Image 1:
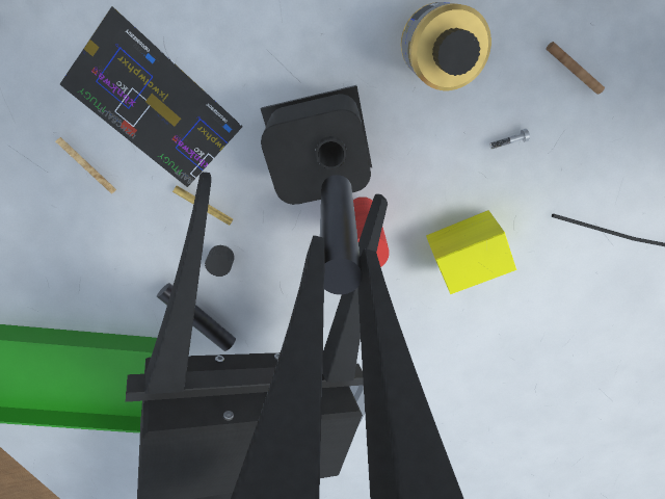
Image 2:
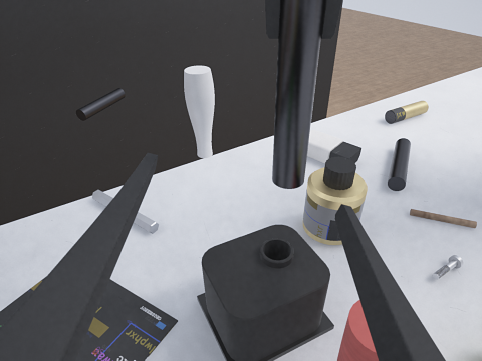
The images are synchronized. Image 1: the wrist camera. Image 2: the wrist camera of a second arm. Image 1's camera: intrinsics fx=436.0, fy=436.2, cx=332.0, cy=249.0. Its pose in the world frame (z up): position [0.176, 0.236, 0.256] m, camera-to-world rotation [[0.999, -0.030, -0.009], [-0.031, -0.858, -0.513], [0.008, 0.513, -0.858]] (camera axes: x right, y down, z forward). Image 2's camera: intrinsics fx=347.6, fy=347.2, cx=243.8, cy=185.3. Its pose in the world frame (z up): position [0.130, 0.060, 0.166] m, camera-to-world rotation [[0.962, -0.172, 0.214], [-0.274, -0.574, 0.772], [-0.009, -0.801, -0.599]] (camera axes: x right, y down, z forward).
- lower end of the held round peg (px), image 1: [336, 189]
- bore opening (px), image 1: [331, 154]
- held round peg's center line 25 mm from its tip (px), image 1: [337, 215]
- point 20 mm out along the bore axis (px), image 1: [331, 168]
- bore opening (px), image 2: [276, 249]
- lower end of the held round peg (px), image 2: [287, 179]
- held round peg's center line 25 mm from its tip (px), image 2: [292, 122]
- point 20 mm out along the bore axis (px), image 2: [279, 218]
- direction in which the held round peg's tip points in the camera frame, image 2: [0.01, 0.80, 0.60]
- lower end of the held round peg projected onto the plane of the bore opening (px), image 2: [282, 250]
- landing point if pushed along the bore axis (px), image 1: [335, 156]
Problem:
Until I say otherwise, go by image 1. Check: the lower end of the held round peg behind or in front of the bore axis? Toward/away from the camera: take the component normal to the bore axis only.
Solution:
behind
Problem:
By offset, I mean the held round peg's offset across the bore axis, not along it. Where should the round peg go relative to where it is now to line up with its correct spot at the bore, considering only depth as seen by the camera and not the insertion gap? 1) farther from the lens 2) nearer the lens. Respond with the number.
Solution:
2
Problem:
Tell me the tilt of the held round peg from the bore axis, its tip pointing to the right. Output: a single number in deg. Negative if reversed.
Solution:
0
